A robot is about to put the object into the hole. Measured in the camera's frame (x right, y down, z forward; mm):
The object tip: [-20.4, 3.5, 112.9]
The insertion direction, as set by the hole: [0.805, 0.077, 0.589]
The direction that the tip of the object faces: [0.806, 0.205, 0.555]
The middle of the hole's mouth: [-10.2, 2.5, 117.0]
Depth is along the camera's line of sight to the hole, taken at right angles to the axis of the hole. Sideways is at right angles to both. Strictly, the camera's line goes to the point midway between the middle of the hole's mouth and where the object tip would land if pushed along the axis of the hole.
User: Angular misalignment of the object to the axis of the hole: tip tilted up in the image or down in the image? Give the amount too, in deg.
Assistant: down, 7 degrees
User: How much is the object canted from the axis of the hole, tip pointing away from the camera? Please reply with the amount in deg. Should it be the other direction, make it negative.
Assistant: -2
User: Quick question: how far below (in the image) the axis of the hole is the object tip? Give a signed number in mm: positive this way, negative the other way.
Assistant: 1.9
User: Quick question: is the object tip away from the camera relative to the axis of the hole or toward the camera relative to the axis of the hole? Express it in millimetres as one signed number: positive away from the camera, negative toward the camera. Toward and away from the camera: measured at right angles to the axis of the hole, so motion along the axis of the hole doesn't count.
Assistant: 2.7
